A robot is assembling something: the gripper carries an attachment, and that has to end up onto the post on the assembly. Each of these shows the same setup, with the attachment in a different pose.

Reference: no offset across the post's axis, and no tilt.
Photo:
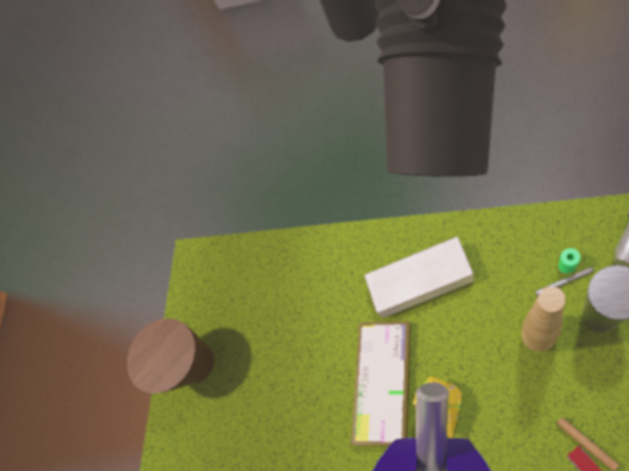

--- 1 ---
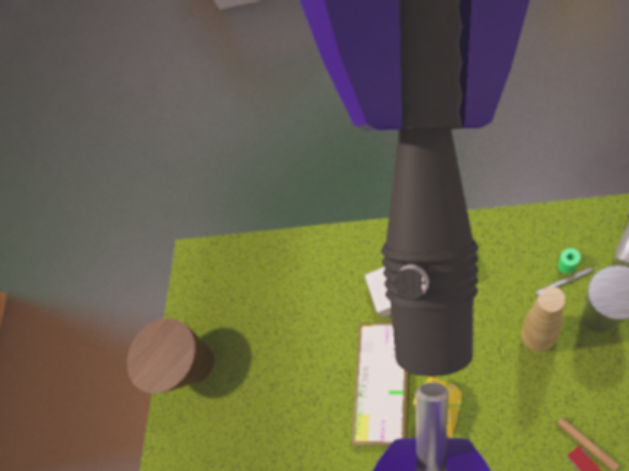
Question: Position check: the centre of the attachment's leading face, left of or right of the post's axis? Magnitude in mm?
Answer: Right, 0.1 mm
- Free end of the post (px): [432, 389]
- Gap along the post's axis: 8.2 mm

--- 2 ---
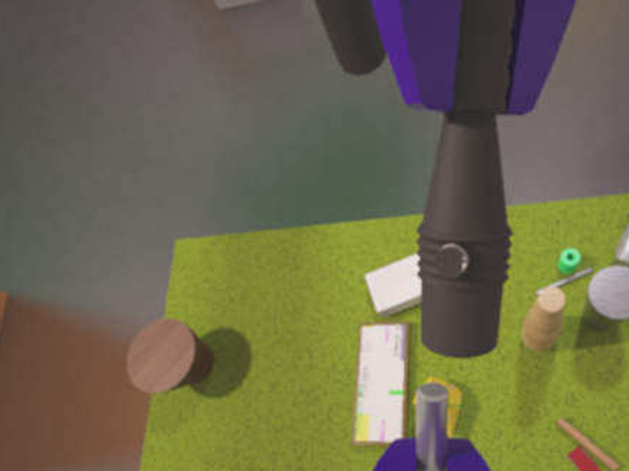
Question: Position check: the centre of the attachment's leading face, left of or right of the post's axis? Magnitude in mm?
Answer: Right, 6.3 mm
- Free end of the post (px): [432, 389]
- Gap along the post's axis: 11.1 mm

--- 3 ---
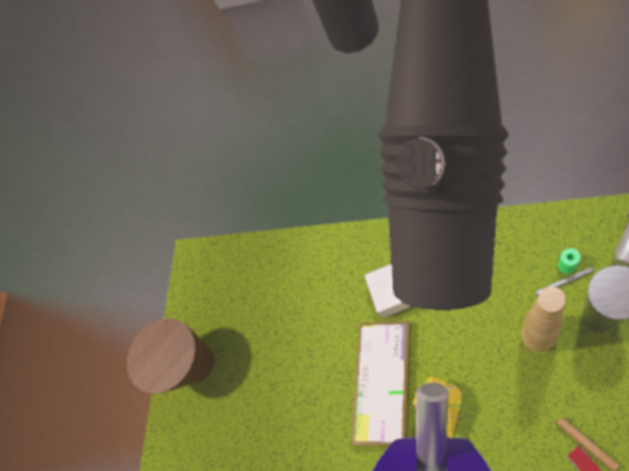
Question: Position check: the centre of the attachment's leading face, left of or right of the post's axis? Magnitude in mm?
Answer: Right, 1.5 mm
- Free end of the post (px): [432, 389]
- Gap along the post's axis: 29.9 mm
